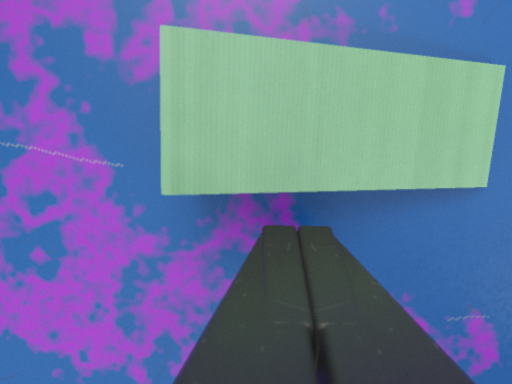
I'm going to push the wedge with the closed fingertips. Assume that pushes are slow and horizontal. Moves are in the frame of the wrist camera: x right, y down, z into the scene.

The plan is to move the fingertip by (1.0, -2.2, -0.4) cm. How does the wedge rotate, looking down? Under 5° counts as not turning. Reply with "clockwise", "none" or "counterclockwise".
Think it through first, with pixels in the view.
The push goes from (295, 247) to (335, 164).
In the view, it goes mostly up.
The center of mass is at (302, 120).
The push's line passes right of the center of mass.
Pushing up, right of the center of mass, turns it counterclockwise.
Answer: counterclockwise
